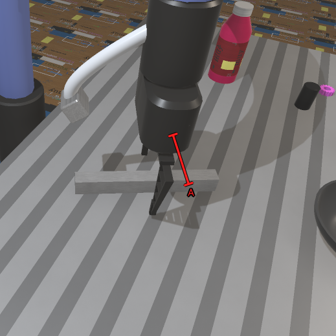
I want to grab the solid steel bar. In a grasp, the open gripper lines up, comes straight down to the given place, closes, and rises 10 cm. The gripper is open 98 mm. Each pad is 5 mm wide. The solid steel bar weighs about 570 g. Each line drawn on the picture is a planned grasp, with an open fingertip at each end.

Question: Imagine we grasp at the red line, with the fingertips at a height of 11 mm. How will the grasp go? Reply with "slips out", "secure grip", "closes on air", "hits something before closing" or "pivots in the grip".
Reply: hits something before closing
